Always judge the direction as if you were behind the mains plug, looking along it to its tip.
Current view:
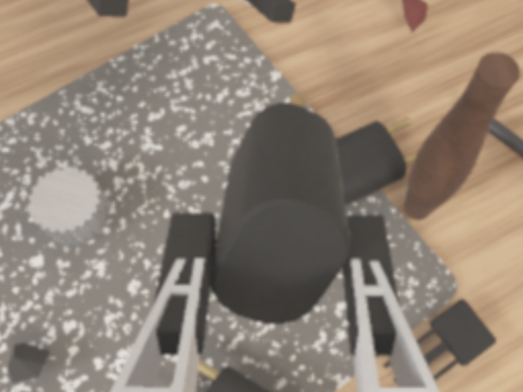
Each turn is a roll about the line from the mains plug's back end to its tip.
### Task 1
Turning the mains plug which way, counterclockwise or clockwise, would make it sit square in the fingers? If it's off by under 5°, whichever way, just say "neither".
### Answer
Counterclockwise

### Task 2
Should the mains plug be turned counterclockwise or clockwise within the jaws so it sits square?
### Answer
Counterclockwise
